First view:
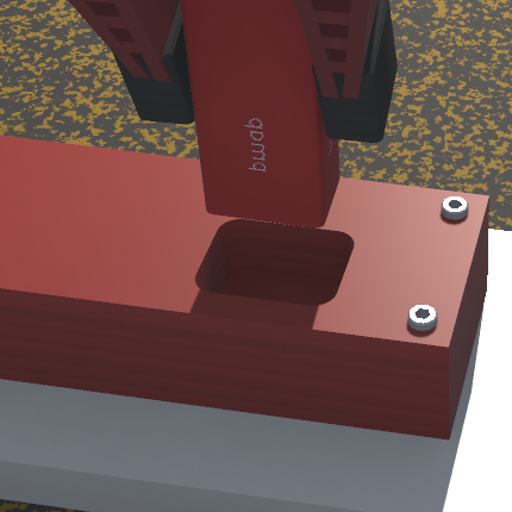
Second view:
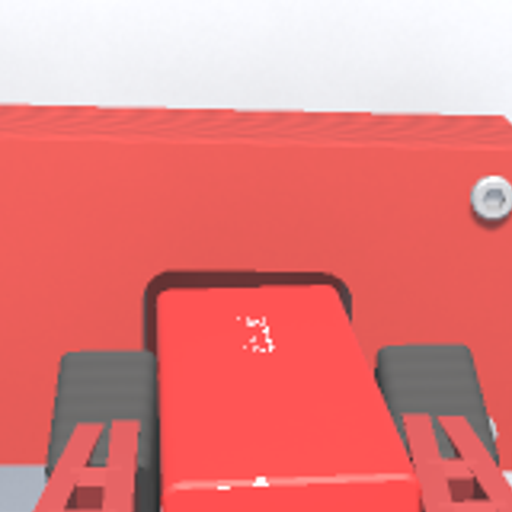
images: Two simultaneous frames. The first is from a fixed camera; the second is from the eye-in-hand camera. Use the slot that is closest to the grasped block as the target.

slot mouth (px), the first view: [275, 260]
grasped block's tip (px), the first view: [274, 194]
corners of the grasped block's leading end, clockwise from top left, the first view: [227, 160], [341, 175], [323, 230], [204, 214]
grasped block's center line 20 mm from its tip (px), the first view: [267, 98]
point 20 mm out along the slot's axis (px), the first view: [263, 170]
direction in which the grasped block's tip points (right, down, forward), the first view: [-0.09, 0.69, 0.72]
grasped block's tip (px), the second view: [248, 350]
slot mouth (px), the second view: [246, 350]
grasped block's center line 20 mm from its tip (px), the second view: [262, 418]
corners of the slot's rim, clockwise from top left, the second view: [142, 269], [353, 273], [346, 428], [141, 425]
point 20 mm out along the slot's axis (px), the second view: [250, 411]
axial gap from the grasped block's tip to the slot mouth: 11.7 mm
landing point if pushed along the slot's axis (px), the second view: [245, 318]
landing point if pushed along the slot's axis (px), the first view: [281, 246]
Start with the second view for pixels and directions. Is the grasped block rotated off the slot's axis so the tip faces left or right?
left
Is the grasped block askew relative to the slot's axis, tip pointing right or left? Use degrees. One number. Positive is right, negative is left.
-2.5
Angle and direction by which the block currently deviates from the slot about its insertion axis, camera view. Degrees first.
2.2° counterclockwise
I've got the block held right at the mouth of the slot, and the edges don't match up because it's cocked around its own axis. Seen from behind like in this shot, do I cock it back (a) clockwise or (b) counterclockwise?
a
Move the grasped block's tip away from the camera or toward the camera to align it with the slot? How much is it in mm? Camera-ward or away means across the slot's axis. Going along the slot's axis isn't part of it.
4.0 mm away
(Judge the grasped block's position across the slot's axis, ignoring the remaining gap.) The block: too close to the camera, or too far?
Too close
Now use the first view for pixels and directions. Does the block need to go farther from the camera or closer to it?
Closer to the camera, by 3.8 mm.
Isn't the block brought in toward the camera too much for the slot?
No
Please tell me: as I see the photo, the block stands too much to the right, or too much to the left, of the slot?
Too much to the right
